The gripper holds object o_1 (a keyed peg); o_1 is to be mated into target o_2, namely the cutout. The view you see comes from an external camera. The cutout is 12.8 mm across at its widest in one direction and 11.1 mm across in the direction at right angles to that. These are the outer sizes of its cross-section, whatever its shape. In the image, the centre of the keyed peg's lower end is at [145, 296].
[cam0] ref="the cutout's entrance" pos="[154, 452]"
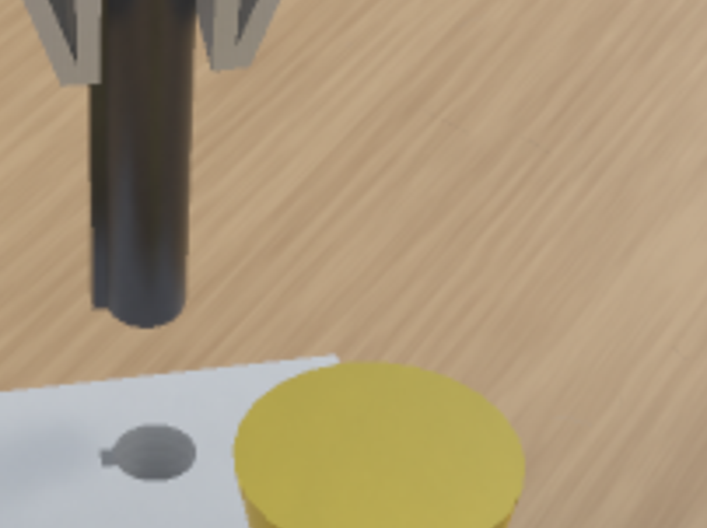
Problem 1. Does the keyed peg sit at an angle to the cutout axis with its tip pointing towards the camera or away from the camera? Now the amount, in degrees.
Away, 11°

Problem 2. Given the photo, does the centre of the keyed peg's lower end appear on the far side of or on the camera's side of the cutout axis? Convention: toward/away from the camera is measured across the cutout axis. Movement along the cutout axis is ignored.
Far side

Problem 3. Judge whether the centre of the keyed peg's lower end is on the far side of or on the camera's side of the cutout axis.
Far side

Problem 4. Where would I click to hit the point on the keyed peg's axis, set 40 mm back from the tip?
[148, 71]

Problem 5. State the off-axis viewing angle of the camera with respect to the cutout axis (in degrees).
47°

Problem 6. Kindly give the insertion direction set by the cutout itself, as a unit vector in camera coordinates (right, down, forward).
[0.06, 0.82, 0.58]

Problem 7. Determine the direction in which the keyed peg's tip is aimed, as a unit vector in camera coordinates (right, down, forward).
[0.04, 0.69, 0.72]

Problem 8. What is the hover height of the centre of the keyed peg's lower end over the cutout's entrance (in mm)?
25.7 mm

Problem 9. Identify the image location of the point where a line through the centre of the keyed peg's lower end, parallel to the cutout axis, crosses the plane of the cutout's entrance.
[149, 446]

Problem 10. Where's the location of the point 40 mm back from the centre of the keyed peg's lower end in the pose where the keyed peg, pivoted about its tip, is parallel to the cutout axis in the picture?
[138, 30]
